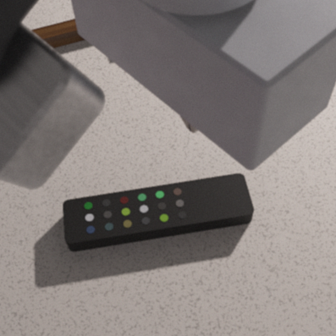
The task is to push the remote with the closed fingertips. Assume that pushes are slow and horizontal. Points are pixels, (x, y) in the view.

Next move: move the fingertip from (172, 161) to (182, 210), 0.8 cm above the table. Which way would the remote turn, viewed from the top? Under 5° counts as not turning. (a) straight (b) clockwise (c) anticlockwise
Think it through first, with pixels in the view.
In the view, it goes mostly down.
The center of mass is at (157, 211).
The push's line passes right of the center of mass.
Pushing down, right of the center of mass, turns it clockwise.
Answer: b
